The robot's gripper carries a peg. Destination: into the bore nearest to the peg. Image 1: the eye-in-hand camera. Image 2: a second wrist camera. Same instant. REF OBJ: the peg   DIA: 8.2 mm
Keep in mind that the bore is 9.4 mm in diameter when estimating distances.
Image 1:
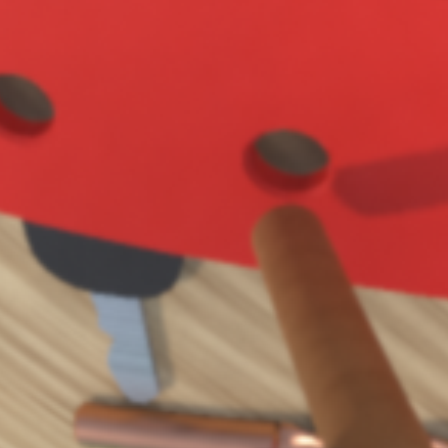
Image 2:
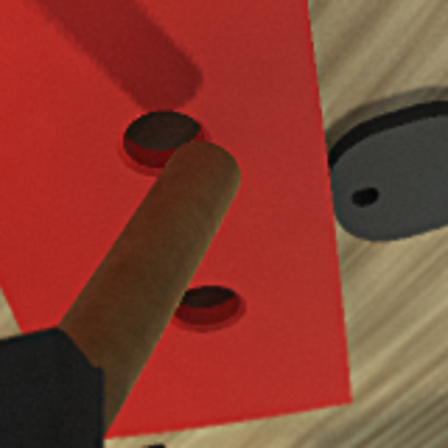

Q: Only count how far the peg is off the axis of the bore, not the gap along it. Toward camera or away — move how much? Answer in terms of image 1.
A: 4 mm toward the camera.
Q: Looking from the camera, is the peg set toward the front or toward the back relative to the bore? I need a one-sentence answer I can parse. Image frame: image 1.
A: It is set toward the back.
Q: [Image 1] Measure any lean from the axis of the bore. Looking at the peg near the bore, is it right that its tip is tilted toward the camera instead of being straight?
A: No
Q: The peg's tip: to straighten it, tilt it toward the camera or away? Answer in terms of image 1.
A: Toward, by 20.1°.
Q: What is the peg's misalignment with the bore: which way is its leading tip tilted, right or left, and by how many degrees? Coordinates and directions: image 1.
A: Left, 15.8 degrees
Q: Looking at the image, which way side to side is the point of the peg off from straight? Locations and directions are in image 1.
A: Left
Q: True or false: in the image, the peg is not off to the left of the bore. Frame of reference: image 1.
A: True
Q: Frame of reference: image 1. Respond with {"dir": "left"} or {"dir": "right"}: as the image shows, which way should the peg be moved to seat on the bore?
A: {"dir": "left"}
